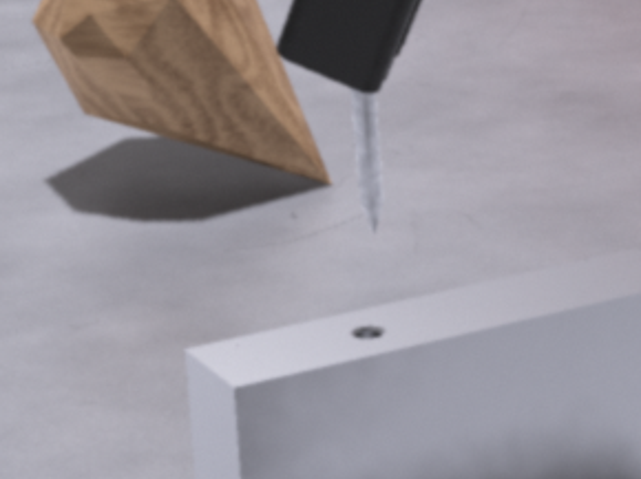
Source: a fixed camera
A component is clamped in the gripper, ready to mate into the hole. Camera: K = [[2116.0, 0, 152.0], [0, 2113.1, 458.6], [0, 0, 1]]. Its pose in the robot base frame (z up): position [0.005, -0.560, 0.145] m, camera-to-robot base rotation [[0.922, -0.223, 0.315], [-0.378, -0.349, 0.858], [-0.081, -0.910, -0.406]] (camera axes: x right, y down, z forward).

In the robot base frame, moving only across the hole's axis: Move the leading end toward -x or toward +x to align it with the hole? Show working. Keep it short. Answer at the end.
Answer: Move to the right ≈ -1.4 mm, along [0.89, -0.45, 0.00]
Move away from the viewer ≈ 0.5 mm, along [0.45, 0.89, 0.00]
x: -1.4 × 0.89 + 0.5 × 0.45 = -1.0 mm
=> -x
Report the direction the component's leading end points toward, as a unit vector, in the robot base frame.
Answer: [0.11, 0.15, -0.98]
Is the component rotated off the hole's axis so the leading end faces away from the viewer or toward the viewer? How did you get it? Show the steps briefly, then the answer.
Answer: If it were straight, the component would be seen about 72° from end-on
It's seen about 61° from end-on
Its rear end leans 72 - 61 = 11° toward the viewer, so its leading end points away from the viewer
=> Away
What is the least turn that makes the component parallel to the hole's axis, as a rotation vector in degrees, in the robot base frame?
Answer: [-8, 7, 0]
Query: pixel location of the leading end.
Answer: (374, 232)
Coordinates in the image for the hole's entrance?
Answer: (368, 332)
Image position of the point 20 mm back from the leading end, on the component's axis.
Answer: (363, 101)
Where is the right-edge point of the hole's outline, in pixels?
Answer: (382, 331)
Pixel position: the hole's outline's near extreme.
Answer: (368, 337)
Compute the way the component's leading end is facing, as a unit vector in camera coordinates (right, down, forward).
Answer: [0.13, 0.82, 0.56]
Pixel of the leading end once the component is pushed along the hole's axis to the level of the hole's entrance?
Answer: (378, 333)
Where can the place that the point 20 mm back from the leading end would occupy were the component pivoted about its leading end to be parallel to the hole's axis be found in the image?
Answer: (368, 91)
